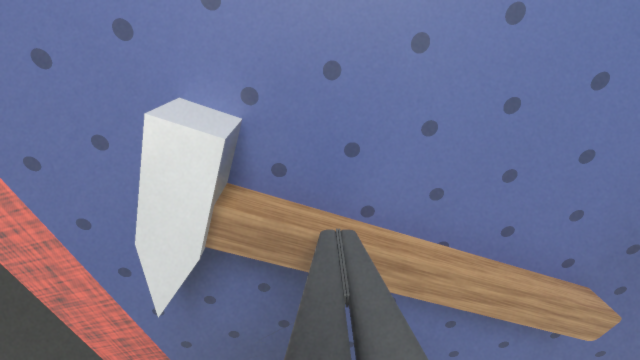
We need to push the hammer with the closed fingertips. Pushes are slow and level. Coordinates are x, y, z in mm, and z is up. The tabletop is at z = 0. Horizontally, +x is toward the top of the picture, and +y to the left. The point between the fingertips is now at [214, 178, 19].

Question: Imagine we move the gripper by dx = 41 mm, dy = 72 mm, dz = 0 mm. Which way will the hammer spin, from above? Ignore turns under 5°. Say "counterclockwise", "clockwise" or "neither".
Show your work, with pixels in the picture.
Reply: The push goes from [337, 234] to [122, 137].
In the picture, it goes mostly left.
The center of mass is at [223, 214]. Projected to the push's height, it's at [217, 224].
The push's line passes above the center of mass.
Pushing left, above the center of mass, turns it counterclockwise.
Answer: counterclockwise

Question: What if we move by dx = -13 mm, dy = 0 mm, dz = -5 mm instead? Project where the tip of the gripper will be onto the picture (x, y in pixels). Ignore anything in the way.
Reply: [335, 250]

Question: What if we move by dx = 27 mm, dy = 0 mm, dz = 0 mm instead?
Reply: [340, 172]

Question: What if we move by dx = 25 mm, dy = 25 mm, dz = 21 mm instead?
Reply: [260, 213]
